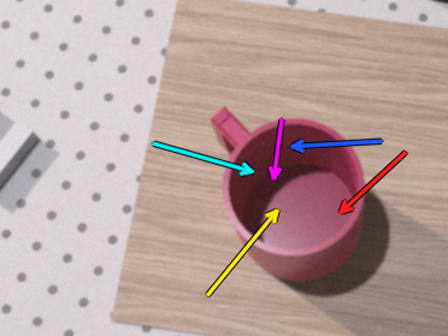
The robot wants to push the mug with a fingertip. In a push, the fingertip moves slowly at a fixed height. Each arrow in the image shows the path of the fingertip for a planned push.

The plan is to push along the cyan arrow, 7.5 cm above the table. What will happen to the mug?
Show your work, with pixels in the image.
The push goes from (154, 143) to (252, 171).
In the image, it goes mostly right.
The center of mass is at (291, 200). Projected to the push's height, it's at (287, 180).
The push's line passes through the center of mass.
Pushing right, through the center of mass, slides it with almost no turn.
Answer: It slides along with almost no turn.
